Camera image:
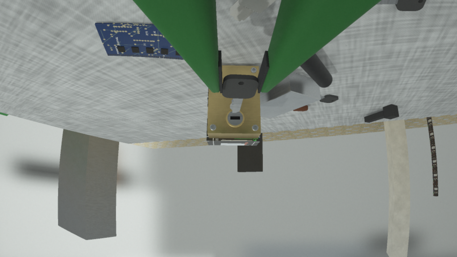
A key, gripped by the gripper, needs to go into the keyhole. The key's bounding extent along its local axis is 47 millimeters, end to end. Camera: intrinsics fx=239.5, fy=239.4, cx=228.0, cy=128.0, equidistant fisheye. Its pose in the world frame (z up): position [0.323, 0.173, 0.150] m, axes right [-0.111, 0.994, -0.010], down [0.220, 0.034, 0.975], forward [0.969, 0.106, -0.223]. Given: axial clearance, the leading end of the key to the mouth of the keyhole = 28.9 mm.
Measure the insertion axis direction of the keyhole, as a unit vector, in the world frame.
[0.99, 0.10, 0.00]
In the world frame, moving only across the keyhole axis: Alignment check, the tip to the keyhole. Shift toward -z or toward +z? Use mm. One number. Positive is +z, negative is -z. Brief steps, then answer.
Move to the right ≈ 1.9 mm, along [-0.10, 0.99, 0.11]
Move further from the camera ≈ 2.6 mm, along [-0.01, 0.11, -0.99]
z: 1.9 × 0.11 + 2.6 × -0.99 = -2.4 mm
Answer: -2.4
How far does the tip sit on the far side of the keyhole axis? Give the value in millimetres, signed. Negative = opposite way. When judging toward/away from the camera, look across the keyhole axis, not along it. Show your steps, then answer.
Tip at x=233, y=111, keyhole at x=235, y=117
Gap along the axis ≈ 28.9 mm
Pushed straight in, it lands at x=232, y=120
Its miss has a component of 2.6 px nearer to the camera
Scale that way ≈ 1.02 px/mm
Offset = 2.6 / 1.02 = 2.5 mm
Answer: -2.5
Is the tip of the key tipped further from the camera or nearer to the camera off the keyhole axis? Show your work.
Tip at x=233, y=111
30 mm back along its center line: x=238, y=91
If it were straight, that would be at x=235, y=99
The difference has a component of 8.5 px further from the camera
At about 1.3 px/mm, that's 8.5 / 1.3 = 6.5 mm
Its rear end leans asin(6.5 / 30) = 13° that way, so its tip points nearer to the camera
Answer: nearer
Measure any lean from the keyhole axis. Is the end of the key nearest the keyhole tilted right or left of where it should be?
left
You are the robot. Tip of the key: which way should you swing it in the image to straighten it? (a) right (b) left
a
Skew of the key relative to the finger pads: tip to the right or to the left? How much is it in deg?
left, 5°
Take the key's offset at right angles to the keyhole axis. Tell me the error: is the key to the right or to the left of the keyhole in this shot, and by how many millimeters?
To the left, 1.9 millimeters
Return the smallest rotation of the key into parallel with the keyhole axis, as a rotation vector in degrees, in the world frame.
[-1, 12, 5]
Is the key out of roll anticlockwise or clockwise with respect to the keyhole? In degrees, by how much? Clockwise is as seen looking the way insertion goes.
anticlockwise, 1°
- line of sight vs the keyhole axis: 16°
